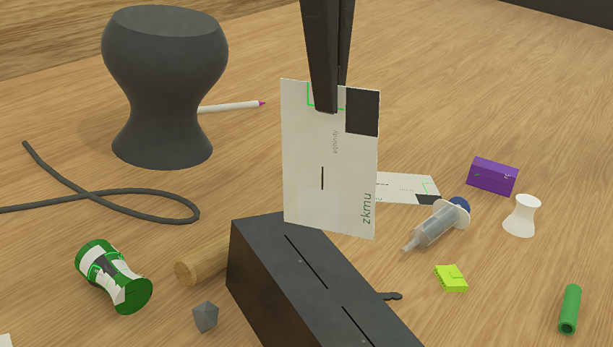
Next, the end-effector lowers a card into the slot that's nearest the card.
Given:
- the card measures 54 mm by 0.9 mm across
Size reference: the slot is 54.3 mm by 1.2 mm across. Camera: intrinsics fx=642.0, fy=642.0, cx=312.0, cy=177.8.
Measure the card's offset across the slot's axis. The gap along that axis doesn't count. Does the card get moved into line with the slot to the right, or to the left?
left

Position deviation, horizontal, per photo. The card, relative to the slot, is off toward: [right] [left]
Right

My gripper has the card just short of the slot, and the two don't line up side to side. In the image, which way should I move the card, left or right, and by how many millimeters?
Left, 9.8 mm

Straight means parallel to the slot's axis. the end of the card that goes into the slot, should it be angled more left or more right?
left

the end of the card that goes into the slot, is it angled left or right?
right

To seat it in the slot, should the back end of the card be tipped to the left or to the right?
right

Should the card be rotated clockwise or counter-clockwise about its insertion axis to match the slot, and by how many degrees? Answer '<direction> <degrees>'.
clockwise 38

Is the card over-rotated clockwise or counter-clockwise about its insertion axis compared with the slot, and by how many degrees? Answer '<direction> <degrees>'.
counter-clockwise 38

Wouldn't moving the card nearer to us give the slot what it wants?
No

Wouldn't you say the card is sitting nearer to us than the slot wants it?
Yes

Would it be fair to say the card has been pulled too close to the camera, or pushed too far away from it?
pulled

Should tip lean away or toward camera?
away

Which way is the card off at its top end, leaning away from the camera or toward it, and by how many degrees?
Away from the camera, 2°

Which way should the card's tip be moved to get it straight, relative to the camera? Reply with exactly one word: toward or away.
away

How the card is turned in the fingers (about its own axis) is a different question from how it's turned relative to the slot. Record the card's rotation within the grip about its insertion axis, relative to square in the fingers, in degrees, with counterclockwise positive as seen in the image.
+6°

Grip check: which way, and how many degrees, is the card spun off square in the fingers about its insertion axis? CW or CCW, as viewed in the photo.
CCW 6°

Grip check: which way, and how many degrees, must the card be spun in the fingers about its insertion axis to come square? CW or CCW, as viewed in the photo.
CW 6°
